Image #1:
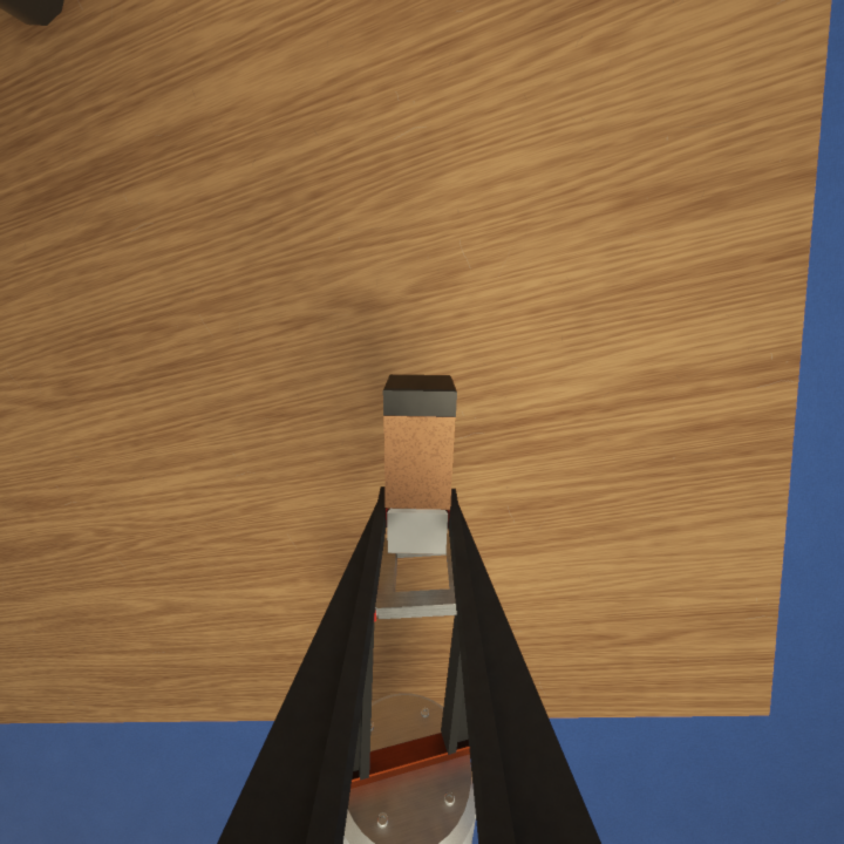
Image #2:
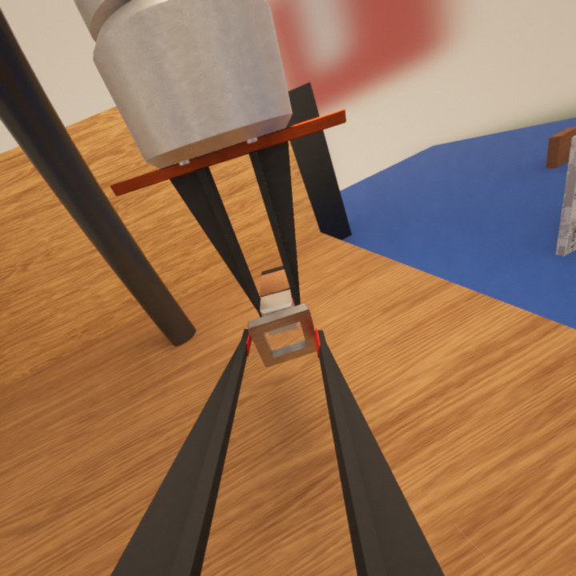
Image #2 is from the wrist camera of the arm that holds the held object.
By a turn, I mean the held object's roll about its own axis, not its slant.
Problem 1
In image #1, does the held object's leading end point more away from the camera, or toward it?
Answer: Toward
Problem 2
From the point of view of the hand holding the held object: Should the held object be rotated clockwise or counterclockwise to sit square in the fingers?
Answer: Clockwise
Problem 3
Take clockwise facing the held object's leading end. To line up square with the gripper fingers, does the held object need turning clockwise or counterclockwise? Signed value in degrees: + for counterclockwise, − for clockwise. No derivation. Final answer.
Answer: 15
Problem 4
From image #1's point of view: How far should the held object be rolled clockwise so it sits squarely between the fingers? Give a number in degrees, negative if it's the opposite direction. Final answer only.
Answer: -15
